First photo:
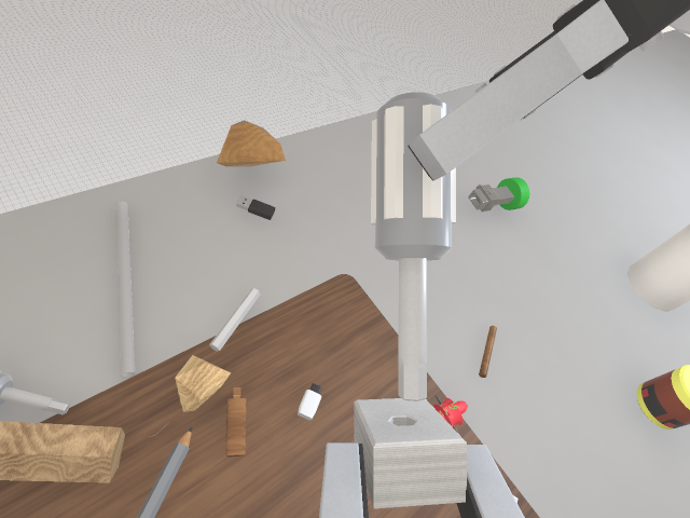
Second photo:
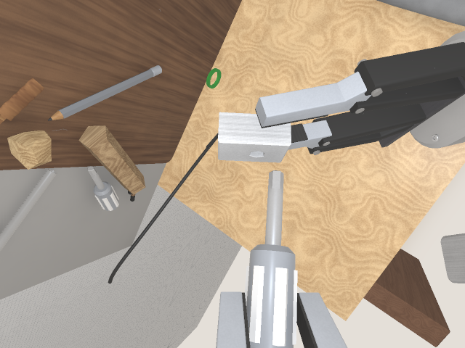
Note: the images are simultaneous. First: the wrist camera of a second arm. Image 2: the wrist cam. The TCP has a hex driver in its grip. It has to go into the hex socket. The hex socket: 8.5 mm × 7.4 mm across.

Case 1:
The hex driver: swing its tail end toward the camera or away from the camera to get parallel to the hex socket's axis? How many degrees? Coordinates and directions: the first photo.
toward, 4 degrees
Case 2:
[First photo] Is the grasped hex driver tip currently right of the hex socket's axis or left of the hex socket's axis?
right
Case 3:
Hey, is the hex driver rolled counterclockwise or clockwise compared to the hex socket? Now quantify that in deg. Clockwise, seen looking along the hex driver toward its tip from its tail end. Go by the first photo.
clockwise, 23 degrees
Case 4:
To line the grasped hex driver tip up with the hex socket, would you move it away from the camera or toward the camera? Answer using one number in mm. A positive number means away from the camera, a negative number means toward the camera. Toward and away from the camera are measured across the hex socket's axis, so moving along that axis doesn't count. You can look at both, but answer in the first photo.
10
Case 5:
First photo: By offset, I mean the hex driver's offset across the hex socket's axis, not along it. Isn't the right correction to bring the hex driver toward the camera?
No
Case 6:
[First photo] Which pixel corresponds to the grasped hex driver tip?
(412, 398)
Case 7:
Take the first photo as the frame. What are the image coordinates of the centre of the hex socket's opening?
(402, 420)
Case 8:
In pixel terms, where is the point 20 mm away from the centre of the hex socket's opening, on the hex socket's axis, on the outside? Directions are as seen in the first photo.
(402, 353)
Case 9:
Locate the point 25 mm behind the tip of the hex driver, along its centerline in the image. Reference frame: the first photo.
(412, 307)
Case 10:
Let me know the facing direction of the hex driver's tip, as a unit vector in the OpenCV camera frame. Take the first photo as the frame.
[-0.01, 1.00, -0.07]
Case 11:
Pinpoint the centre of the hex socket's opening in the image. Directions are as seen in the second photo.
(257, 154)
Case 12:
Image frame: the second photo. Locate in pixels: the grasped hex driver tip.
(276, 172)
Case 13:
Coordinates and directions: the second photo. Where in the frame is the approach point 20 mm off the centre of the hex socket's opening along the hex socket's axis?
(257, 190)
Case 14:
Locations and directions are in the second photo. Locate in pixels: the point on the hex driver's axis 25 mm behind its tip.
(274, 219)
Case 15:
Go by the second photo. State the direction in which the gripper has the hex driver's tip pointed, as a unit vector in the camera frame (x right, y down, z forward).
[0.10, -0.93, 0.34]
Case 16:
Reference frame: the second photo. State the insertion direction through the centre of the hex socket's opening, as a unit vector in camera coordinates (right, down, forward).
[0.03, -0.95, 0.32]
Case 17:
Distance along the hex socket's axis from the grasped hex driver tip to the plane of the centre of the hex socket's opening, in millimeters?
10 mm
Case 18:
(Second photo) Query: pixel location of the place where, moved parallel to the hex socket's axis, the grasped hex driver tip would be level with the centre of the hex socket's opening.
(276, 155)
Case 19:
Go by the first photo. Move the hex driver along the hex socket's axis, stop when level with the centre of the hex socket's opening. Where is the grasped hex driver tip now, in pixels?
(412, 434)
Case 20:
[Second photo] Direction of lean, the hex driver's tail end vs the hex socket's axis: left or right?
left
